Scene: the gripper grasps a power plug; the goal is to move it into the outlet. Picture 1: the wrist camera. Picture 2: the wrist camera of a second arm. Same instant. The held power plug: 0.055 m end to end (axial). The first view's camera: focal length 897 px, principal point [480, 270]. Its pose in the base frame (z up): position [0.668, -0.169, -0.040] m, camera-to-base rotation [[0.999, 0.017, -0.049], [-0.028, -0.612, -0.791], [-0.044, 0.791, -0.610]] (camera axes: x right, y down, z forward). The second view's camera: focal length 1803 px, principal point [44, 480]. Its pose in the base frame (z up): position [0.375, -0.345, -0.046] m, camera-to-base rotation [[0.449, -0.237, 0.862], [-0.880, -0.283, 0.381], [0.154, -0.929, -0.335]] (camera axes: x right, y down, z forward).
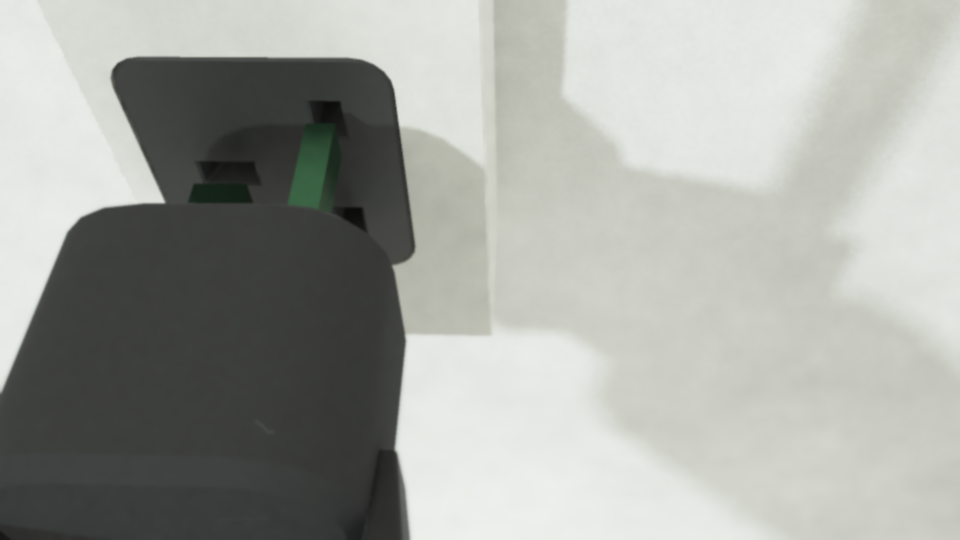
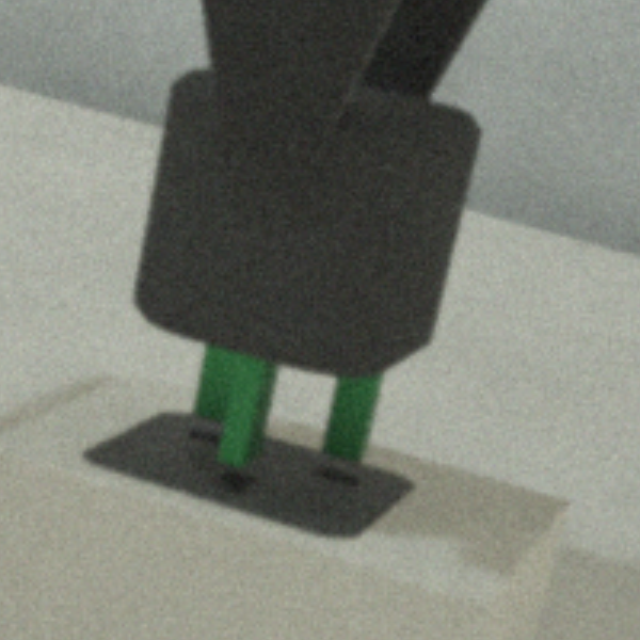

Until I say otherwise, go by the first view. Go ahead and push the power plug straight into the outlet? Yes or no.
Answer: Yes. It's lined up and straight, so slide it straight in.
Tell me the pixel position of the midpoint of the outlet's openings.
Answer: [277, 174]
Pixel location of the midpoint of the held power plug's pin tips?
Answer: [273, 190]
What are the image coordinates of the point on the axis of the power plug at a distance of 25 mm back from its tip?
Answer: [240, 330]
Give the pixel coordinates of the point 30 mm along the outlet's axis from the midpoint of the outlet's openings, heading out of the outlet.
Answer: [236, 340]
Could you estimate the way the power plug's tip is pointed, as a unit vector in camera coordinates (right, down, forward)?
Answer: [0.04, -0.79, 0.61]
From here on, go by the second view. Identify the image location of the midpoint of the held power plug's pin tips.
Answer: [256, 450]
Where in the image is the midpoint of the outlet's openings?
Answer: [251, 470]
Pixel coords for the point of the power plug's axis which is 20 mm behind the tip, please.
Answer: [282, 325]
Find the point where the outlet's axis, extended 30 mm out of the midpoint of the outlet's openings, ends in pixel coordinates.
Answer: [290, 282]
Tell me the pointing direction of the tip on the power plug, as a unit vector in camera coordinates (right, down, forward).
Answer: [-0.16, 0.93, 0.33]
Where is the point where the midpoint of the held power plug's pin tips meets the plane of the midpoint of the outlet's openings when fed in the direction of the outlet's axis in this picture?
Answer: [252, 470]
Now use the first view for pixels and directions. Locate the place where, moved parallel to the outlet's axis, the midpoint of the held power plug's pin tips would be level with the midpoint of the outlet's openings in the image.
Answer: [277, 174]
